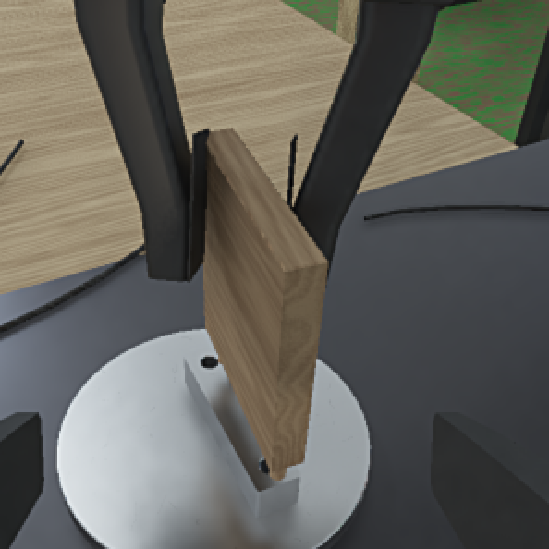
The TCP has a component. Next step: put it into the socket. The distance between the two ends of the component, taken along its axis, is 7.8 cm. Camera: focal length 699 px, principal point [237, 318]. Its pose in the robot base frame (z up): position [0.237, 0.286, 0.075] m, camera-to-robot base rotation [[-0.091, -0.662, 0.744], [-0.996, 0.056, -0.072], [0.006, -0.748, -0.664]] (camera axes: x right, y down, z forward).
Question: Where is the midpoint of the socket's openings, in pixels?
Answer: [237, 410]

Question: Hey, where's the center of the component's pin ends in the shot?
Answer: [249, 413]

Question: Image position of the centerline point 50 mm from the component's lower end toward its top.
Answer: [252, 285]

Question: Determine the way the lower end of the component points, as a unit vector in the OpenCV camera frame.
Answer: [-0.01, 0.73, 0.68]

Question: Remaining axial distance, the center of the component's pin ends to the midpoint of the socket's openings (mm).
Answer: 4.5 mm

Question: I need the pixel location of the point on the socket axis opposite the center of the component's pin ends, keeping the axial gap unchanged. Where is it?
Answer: [237, 400]

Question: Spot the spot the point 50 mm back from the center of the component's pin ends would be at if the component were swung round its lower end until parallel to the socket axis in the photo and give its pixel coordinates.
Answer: [252, 281]

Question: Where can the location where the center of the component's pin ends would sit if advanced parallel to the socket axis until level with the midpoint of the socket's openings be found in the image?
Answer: [249, 423]

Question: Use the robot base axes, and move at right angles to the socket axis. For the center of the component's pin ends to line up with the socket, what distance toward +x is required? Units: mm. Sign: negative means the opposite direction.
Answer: +5.6

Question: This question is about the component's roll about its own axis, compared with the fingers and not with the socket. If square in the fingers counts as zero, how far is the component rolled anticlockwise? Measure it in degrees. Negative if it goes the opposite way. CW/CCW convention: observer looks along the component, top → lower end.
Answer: +27

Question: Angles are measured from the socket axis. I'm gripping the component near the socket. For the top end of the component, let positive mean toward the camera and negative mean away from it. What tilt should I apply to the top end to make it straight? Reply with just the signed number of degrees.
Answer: -2

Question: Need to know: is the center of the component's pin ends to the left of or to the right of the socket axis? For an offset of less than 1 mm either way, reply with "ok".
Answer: right

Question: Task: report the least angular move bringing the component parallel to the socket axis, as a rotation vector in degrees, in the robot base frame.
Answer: [0, 2, 0]

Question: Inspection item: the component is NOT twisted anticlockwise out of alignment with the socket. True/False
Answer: True

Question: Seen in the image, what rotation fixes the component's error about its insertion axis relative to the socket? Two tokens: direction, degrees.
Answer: anticlockwise 5

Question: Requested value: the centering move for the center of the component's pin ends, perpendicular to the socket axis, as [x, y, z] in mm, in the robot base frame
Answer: [5.6, 3.0, 0.0]

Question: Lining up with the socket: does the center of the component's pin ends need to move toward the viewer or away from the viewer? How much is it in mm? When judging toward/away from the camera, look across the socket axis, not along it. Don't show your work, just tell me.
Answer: away, 5.2 mm

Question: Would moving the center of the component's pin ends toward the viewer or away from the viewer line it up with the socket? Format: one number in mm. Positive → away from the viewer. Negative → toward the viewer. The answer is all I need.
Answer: +5.2

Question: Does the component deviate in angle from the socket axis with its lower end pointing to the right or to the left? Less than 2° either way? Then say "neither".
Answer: neither

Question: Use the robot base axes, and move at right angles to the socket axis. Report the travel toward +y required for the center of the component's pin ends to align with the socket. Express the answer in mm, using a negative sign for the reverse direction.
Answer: +3.0
